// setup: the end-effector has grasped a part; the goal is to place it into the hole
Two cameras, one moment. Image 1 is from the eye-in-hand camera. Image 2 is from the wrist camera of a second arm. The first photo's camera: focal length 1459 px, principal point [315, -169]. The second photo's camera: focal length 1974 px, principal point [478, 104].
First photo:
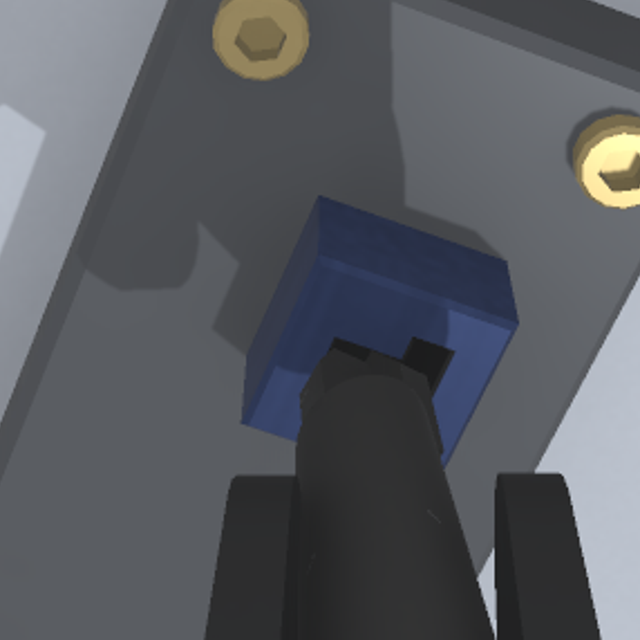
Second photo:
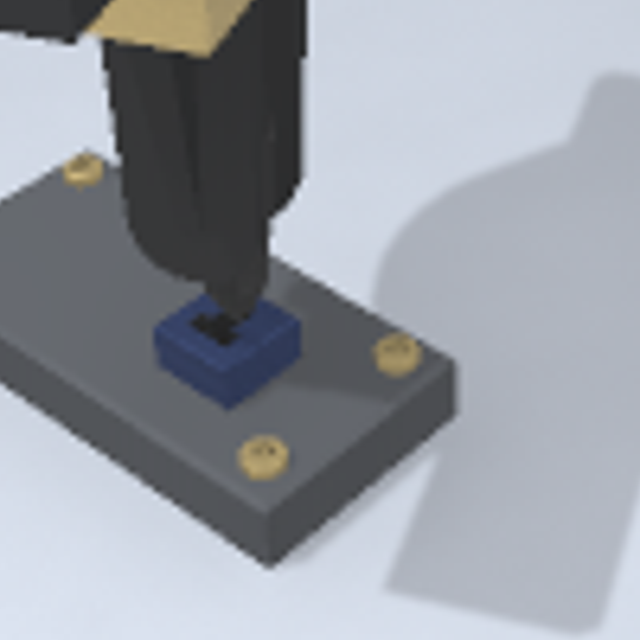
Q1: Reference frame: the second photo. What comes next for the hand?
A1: Tilt the part's back end 6 degrees to the far side, pivoting on its tip. Twist it 7 degrees counterclockwise, as seen from its back end. Move the part 0.0019 m left and 0.0010 m to the near side. Then push it straight in.
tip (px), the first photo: [350, 366]
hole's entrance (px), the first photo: [378, 378]
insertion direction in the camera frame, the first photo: [0.01, -0.30, 0.95]
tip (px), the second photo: [240, 312]
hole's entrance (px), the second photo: [226, 320]
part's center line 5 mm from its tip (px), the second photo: [238, 285]
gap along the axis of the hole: 0.0003 m
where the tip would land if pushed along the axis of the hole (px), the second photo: [240, 314]
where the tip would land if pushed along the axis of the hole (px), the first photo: [350, 362]
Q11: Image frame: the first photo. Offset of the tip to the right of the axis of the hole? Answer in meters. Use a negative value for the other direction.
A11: -0.0017
